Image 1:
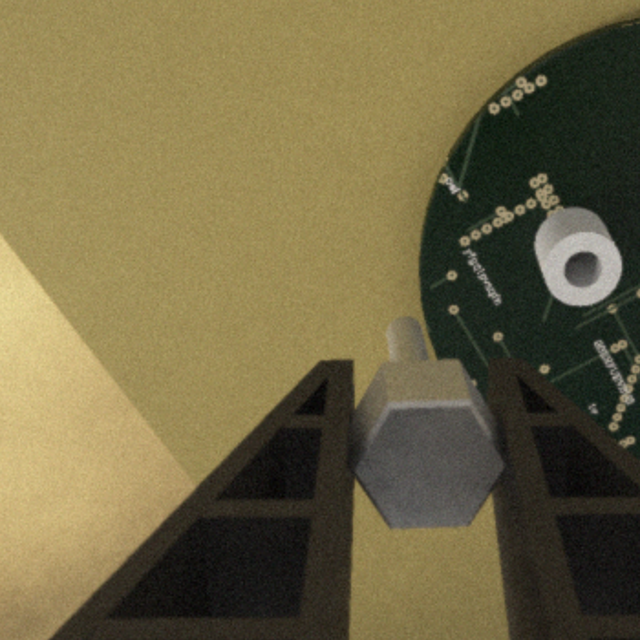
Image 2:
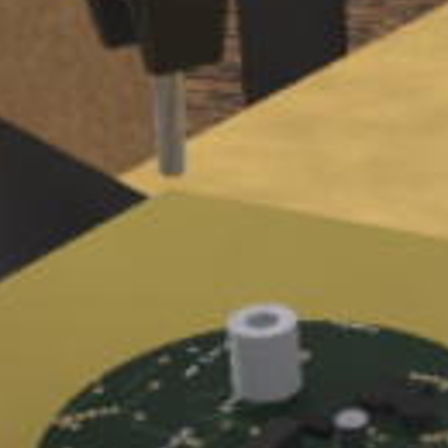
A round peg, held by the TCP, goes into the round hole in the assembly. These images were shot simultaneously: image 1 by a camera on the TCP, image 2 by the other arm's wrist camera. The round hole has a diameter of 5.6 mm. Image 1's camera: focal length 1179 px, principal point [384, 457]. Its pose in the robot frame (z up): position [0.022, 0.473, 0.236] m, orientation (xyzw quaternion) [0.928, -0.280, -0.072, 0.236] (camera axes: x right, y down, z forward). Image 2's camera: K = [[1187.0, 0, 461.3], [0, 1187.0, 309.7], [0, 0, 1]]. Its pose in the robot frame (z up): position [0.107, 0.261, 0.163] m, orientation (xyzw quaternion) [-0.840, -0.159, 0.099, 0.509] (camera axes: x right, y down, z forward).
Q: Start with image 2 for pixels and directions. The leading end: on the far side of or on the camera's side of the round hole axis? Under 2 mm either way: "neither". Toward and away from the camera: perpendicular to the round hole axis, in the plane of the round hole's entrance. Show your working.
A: Image 2: leading end at [172, 173], round hole at [261, 320]
Image 1: leading end at [404, 331], round hole at [583, 269]
Let g be the gap along the axis, d the offset away from image 2's camera, and s the offset to the right in image 2
s ≈ -12.1 mm
In image 2 it looks 26.5 mm out along the axis: 0.89 g + 0.46 d + 0.02 s = 26.5
In image 1 it looks -2.3 mm out along the axis: 0.37 g - 0.69 d - 0.62 s = -2.3
Solving: g = 17.8 mm, d = 23.7 mm
So: far side
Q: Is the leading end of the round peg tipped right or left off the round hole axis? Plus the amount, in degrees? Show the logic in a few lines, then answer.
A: Leading end at [172, 173]
10 mm back along its center line: [170, 117]
If it were straight, that would be at [165, 117]
The difference has a component of 4.9 px right
At about 6.11 px/mm, that's 4.9 / 6.11 = 0.8 mm
Its back end leans asin(0.8 / 10) = 5° that way, so its leading end points left
So: left, 5°
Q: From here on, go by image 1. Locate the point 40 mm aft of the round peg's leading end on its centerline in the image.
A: [427, 456]
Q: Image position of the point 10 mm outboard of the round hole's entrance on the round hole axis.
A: [593, 293]
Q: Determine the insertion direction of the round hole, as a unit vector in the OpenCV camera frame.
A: [0.00, -0.48, 0.88]
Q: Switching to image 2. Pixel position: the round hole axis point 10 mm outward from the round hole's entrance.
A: [256, 265]
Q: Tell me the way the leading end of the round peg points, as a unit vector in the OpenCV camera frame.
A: [-0.08, 0.88, 0.46]
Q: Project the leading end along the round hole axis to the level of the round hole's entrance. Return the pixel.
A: [183, 267]
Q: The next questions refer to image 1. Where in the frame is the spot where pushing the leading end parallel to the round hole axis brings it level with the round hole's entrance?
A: [402, 285]
